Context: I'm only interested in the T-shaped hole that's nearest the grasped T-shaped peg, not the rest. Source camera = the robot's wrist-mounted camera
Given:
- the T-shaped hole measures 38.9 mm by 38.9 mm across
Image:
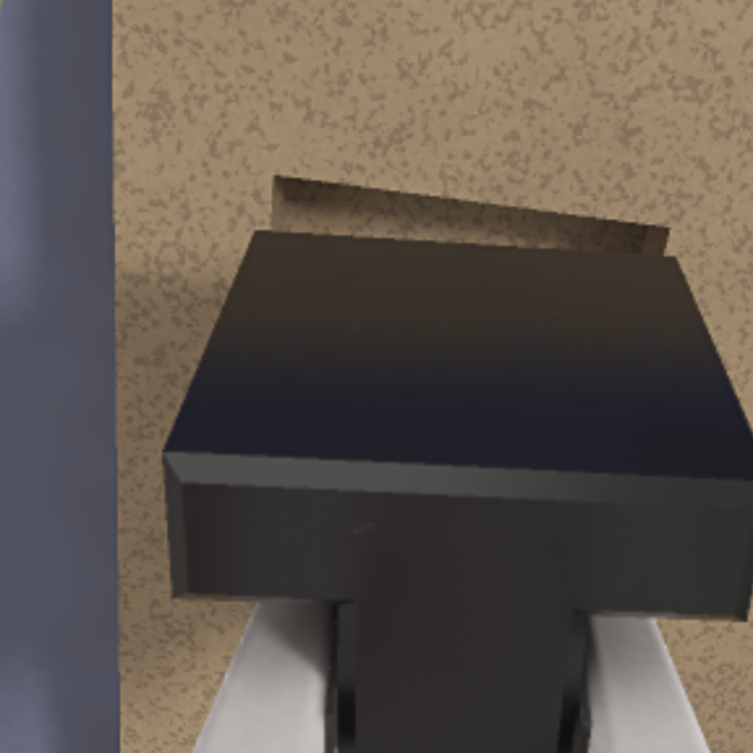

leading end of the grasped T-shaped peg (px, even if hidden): [457, 427]
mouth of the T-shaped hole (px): [451, 384]
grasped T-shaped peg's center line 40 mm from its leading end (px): [458, 702]
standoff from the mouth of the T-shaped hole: 20.5 mm
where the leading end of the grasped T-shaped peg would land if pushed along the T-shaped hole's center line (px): [456, 339]
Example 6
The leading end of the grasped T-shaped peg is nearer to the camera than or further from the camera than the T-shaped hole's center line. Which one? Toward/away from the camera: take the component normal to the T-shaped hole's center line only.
nearer
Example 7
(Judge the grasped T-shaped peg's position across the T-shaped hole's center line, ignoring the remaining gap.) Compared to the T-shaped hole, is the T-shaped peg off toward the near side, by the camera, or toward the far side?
Toward the near side, 5.0 mm.
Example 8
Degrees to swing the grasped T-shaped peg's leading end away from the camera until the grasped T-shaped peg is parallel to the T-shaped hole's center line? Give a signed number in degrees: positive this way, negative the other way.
0.0
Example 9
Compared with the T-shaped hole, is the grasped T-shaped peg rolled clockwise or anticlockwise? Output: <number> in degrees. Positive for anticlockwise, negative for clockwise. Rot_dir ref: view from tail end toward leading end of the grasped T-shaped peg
3.8
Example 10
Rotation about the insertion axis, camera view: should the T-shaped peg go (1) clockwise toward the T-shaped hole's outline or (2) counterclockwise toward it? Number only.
1
